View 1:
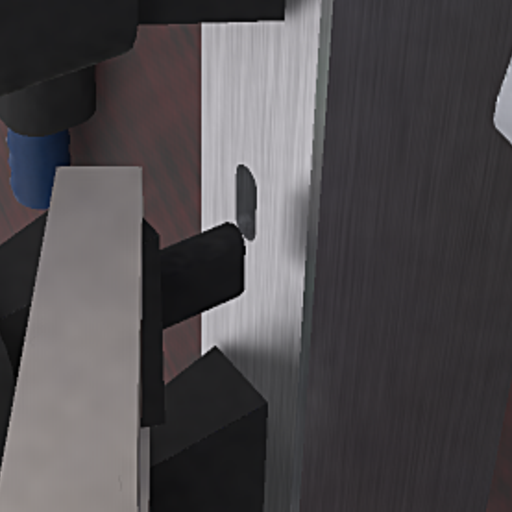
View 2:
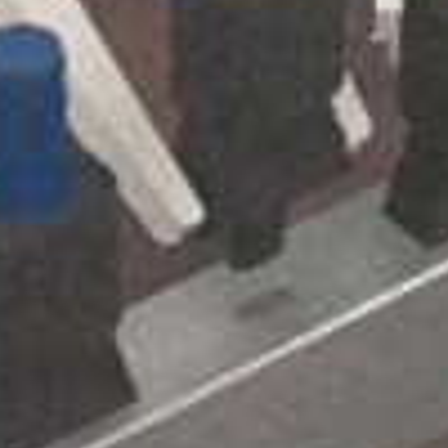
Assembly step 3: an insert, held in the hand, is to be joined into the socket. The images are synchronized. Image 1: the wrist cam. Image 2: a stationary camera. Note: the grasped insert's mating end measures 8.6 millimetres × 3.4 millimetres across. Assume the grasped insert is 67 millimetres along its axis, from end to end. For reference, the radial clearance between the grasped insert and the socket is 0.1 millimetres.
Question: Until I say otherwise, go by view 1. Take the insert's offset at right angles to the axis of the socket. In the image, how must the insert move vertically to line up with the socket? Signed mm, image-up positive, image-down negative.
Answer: +4.5 mm
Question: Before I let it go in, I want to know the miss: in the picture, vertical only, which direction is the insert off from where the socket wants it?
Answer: Down
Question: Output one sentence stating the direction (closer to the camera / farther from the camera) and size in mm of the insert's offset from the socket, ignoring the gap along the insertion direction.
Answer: The insert is 1.5 mm closer to the camera.
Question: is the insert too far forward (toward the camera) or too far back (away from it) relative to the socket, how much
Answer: too far forward, 1.5 mm
